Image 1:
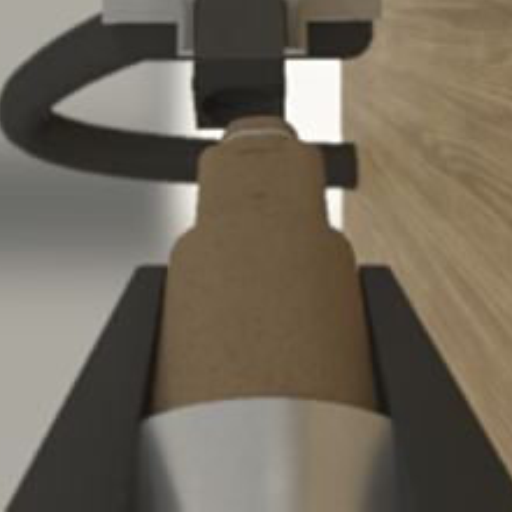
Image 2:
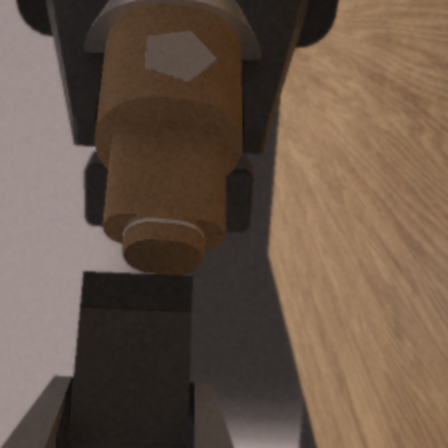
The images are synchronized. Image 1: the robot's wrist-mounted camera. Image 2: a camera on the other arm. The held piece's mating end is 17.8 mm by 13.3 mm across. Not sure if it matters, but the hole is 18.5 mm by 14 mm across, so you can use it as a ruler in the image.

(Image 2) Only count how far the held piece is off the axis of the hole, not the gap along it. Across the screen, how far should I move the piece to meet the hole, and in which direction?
4.7 mm to the left

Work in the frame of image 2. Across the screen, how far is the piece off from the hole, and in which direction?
4.7 mm to the right

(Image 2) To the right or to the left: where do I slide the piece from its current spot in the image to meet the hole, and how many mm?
To the left, 4.7 mm

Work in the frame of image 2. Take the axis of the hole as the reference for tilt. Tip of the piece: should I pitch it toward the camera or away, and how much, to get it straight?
Away, 9°
